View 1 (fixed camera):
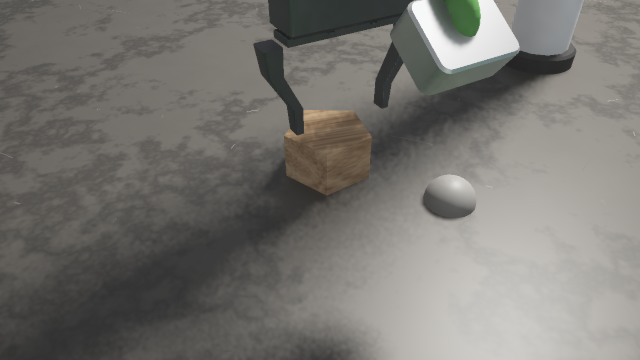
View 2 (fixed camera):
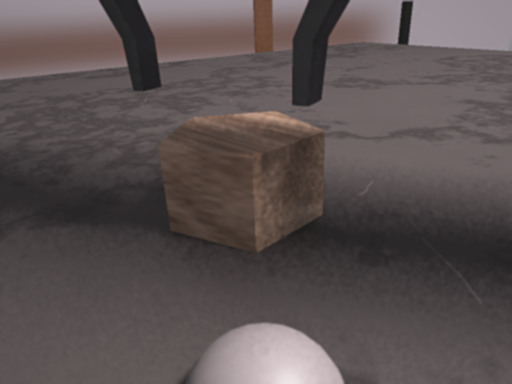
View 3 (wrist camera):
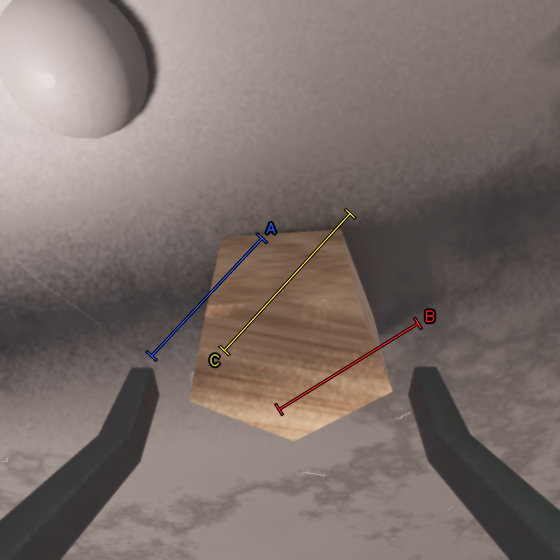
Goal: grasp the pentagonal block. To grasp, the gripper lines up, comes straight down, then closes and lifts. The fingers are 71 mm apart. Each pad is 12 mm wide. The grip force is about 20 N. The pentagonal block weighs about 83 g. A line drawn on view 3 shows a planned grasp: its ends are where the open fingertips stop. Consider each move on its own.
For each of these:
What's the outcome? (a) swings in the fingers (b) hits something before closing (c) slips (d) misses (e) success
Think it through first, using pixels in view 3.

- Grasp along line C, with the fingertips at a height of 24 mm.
Open fingertips: [224, 350] and [350, 213]
Way in: a finger hits the pentagonal block at [232, 392].
Answer: b

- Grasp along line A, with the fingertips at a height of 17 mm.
Open fingertips: [151, 355] and [261, 238]
Way in: clear.
The fingers overlap it by 25 mm from their tips.
They meet a corner or a slope.
That's too steep for friction to hold.
Answer: c
